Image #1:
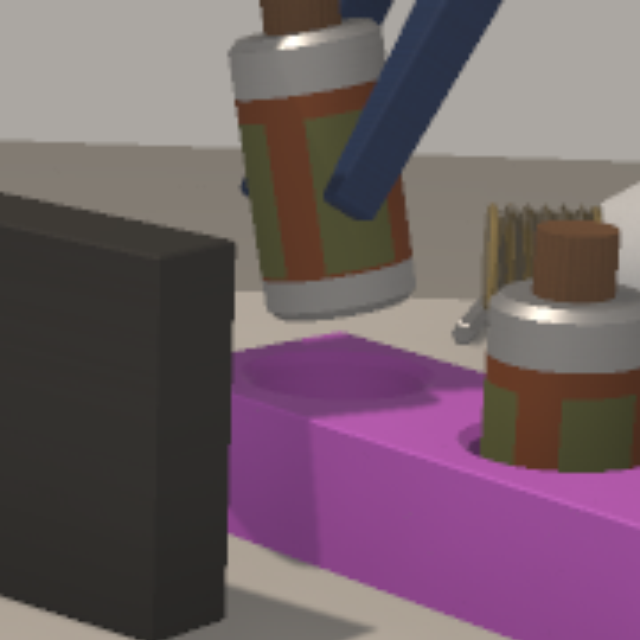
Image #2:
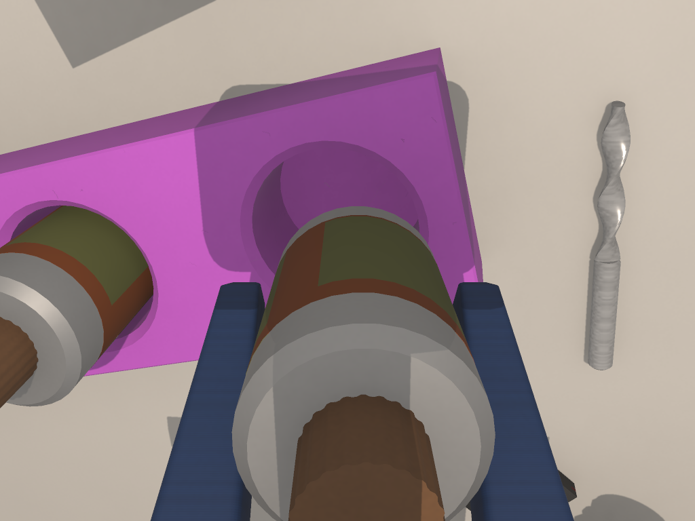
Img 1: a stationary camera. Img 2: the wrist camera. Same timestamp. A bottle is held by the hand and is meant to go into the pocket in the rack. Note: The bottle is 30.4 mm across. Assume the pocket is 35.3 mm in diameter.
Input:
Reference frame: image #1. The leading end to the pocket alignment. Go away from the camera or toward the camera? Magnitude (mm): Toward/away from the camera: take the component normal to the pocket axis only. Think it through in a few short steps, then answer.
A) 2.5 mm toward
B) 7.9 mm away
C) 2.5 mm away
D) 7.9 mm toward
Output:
Image #1: leading end at (342, 307), pocket at (338, 374)
Image #2: leading end at (357, 280), pocket at (332, 234)
Let g be the gap along the axis, d the offset away from image #1's camera, and s the offset to the right in image #1
s ≈ 0.3 mm
In image #1 it looks 13.4 mm out along the axis: 0.97 g + 0.25 d = 13.4
In image #2 it looks 7.8 mm across the axis (right is positive): 0.99 d - 0.13 s = 7.8
Solving: g = 11.8 mm, d = 7.9 mm
So: D
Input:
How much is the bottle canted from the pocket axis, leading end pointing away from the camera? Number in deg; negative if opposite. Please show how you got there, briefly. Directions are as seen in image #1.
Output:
If it were straight, the bottle would be seen about 77° from end-on
It's seen about 81° from end-on
Its rear end leans 81 - 77 = 4° away from the camera, so its leading end points toward the camera
So: -4
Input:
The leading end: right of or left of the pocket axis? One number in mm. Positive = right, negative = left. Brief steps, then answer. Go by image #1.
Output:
Leading end at (342, 307), pocket at (338, 374)
Gap along the axis ≈ 11.8 mm
Pushed straight in, it lands at (340, 364)
Its miss has a component of 1.7 px right
Scale that way ≈ 4.98 px/mm
Offset = 1.7 / 4.98 = 0.3 mm
So: 0.3
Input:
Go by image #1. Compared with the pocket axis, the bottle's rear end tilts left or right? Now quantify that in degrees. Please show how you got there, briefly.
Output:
Leading end at (342, 307)
50 mm back along its center line: (306, 53)
If it were straight, that would be at (353, 52)
The difference has a component of 47.1 px left
At about 5.13 px/mm, that's 47.1 / 5.13 = 9.2 mm
Its rear end leans asin(9.2 / 50) = 11° that way, so its leading end points right
So: 11° left
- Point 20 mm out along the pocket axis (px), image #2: (313, 279)
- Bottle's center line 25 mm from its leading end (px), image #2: (359, 338)
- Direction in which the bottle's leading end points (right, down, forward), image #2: [0.00, -0.33, 0.94]
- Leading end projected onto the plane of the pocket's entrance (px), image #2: (365, 254)
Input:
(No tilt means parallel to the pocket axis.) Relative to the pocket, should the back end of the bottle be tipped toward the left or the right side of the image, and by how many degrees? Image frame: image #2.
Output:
Toward the left side, 6 degrees
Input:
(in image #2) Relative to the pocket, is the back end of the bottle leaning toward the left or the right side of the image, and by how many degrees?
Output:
Toward the right side, 6 degrees
